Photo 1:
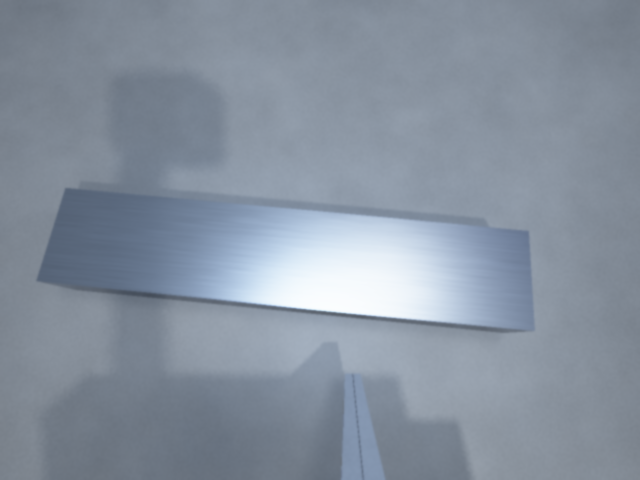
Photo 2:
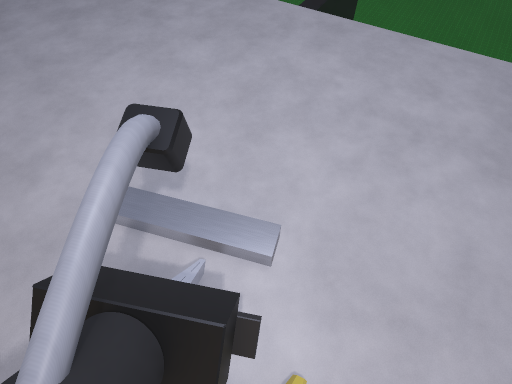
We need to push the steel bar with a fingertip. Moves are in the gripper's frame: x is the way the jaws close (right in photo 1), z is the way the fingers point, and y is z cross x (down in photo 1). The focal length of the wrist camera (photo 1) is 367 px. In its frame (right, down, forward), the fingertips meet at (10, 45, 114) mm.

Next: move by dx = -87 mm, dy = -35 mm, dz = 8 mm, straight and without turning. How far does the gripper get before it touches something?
All the way
